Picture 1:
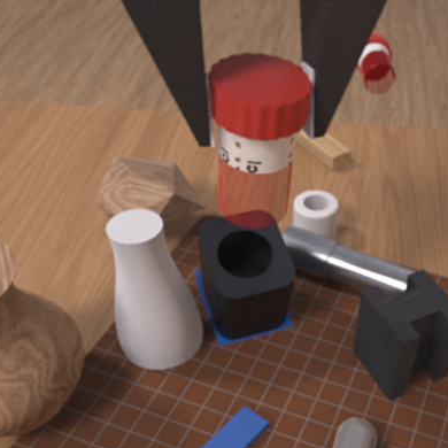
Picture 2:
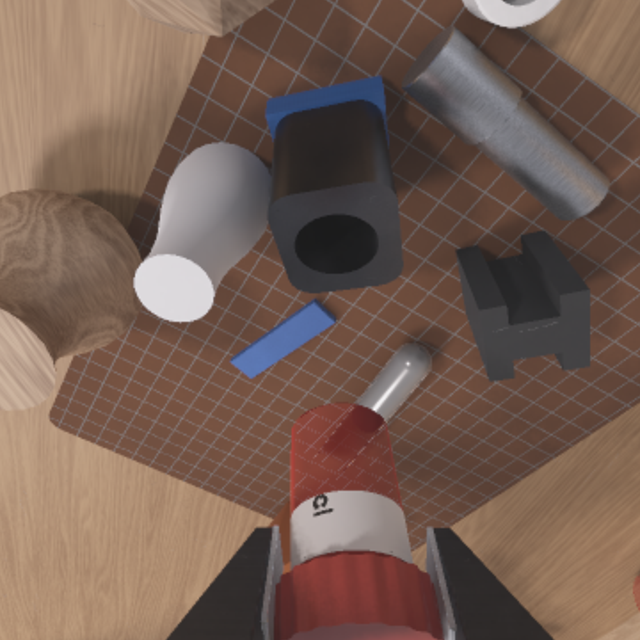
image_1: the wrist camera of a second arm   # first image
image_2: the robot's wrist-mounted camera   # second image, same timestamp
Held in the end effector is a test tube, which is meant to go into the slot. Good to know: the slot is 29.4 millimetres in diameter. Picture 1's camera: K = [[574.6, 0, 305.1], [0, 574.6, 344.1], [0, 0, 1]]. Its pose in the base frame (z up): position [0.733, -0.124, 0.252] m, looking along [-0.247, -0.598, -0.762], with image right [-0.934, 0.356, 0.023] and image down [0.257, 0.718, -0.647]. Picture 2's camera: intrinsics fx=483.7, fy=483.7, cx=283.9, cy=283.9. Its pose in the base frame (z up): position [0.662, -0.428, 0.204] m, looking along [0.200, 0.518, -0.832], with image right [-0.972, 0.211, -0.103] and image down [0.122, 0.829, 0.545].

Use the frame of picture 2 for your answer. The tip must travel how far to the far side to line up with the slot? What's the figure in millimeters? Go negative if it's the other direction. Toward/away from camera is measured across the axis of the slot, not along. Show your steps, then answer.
Picture 2: tip at [339, 431], slot at [336, 246]
Picture 1: tip at [253, 207], slot at [245, 253]
Let g be the gap along the axis, d the offset away from picture 2's camera, and s the offset to the right in picture 2
s ≈ -1.6 mm
In picture 2 it looks 54.6 mm out along the axis: 0.71 g + 0.71 d = 54.6
In picture 1 it looks 19.1 mm out along the axis: 0.55 g - 0.81 d + 0.18 s = 19.1
Solving: g = 60.1 mm, d = 16.8 mm
Final answer: -16.8
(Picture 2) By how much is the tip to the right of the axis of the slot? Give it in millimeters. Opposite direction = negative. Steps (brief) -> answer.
Tip at [339, 431], slot at [336, 246]
Gap along the axis ≈ 60.3 mm
Pushed straight in, it lands at [333, 278]
Its miss has a component of 4.4 px left
Scale that way ≈ 2.77 px/mm
Offset = 4.4 / 2.77 = 1.6 mm
Final answer: -1.6
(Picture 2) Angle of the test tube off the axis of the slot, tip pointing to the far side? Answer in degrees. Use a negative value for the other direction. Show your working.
If it were straight, the test tube would be seen about 66° from end-on
It's seen about 54° from end-on
Its rear end leans 66 - 54 = 12° to the near side, so its tip points to the far side
Final answer: 12
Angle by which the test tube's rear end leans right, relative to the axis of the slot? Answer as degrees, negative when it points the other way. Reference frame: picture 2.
3
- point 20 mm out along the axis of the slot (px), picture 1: [246, 230]
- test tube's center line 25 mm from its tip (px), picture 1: [256, 154]
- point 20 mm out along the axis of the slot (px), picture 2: [338, 290]
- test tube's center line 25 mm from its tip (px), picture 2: [346, 514]
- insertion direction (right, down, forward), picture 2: [0.04, -0.76, 0.65]
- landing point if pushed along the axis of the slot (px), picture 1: [248, 282]
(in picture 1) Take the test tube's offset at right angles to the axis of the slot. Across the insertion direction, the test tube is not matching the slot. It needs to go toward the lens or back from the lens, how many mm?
Back from the lens, 16.9 mm.
